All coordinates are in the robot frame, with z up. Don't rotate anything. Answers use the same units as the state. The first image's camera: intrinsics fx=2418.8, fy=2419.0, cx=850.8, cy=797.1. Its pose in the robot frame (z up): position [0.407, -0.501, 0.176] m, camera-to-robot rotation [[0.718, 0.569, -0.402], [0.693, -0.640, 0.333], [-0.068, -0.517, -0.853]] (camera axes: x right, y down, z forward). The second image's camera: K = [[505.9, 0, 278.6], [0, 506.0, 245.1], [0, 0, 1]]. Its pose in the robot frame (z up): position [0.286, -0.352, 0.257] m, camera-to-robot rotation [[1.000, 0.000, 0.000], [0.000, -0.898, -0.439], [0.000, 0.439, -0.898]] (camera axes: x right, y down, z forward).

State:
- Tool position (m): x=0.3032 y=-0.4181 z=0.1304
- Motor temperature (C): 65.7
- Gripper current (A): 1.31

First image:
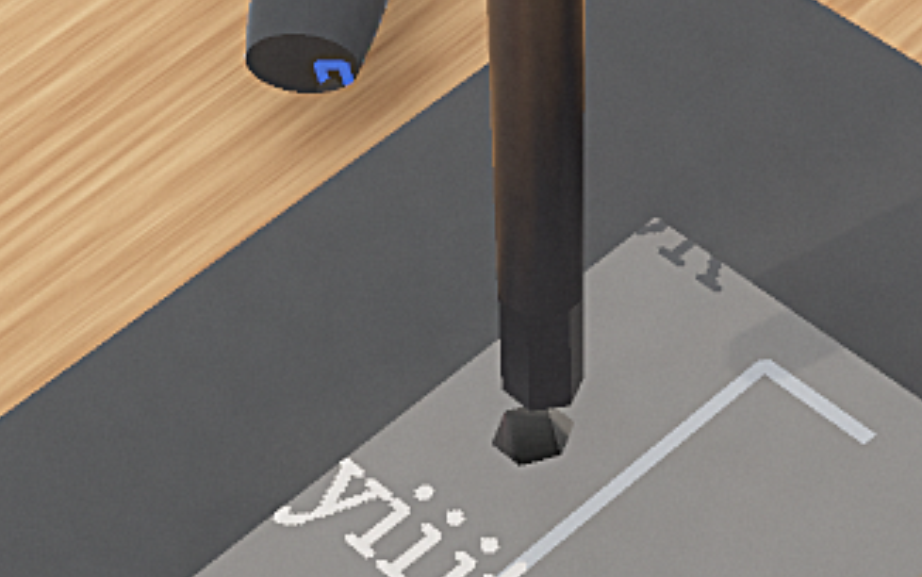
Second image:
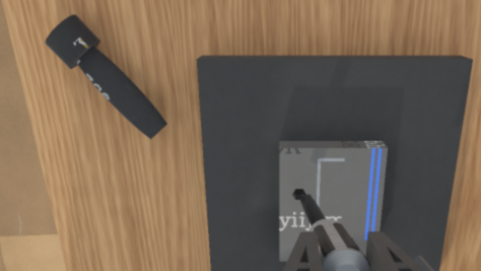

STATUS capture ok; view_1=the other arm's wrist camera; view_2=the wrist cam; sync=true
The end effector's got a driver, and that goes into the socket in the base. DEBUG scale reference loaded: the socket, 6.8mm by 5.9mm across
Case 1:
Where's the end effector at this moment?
x=0.3032 y=-0.4181 z=0.1304

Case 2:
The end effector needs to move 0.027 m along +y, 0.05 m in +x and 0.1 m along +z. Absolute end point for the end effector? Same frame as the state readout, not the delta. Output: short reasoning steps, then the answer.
Now at x=0.3032 y=-0.4181 z=0.1304
Move by x=0.0500 y=0.0270 z=0.1000
x: 0.3032 + 0.0500 = 0.3532
y: -0.4181 + 0.0270 = -0.3911
z: 0.1304 + 0.1000 = 0.2304
So: x=0.3532 y=-0.3911 z=0.2304
